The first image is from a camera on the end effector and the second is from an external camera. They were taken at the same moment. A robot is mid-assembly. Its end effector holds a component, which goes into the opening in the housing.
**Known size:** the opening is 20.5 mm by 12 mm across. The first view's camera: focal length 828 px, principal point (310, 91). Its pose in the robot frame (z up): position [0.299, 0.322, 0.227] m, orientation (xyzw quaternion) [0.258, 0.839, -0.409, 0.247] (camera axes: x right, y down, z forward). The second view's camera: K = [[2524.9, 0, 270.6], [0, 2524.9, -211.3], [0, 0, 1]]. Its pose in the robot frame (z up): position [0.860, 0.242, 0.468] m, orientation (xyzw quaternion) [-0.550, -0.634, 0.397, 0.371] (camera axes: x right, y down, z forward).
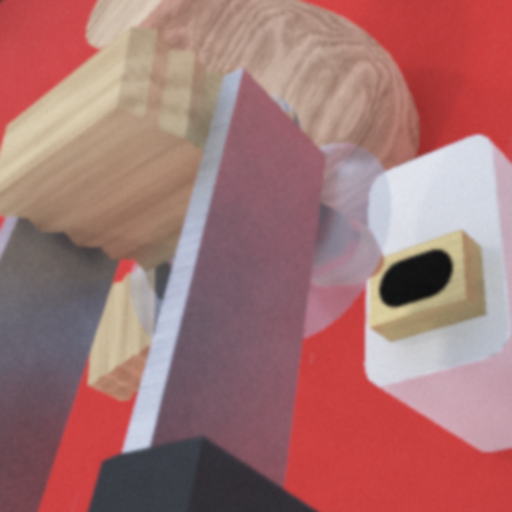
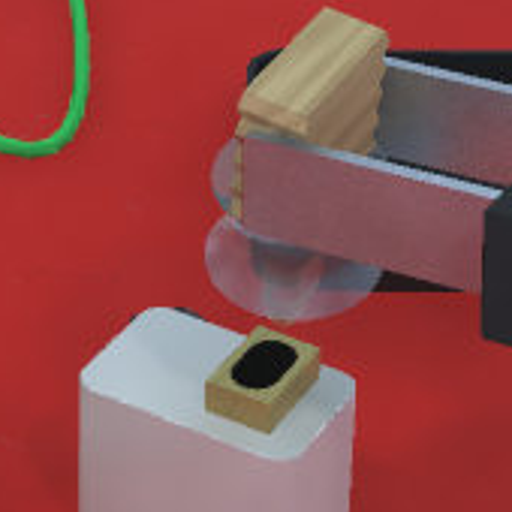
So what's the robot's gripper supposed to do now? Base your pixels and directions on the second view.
Swing the component's tail end 2.9° to the left and 7.5° further from the camera, pivoting on its tip. Move the component 5.3 mm to the left and 3.6 mm further from the camera. Then guide it straight in.

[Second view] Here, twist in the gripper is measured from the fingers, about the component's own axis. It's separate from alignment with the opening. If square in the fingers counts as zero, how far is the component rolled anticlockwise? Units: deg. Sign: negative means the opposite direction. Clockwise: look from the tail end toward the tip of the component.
0.8

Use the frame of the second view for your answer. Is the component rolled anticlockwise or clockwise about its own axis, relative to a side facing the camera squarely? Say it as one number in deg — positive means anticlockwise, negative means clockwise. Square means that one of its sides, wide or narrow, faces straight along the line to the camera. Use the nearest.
-24.4
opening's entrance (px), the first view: (414, 278)
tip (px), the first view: (364, 267)
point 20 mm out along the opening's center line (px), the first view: (364, 238)
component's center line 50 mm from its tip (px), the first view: (185, 180)
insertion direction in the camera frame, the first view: [0.63, 0.56, 0.54]
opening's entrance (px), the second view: (264, 364)
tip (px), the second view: (287, 311)
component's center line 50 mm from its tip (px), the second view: (305, 152)
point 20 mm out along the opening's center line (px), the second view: (266, 297)
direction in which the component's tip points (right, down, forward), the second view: [-0.08, 0.85, 0.52]
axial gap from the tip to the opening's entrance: 18.8 mm
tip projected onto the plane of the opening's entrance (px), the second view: (285, 374)
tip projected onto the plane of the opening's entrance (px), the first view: (412, 303)
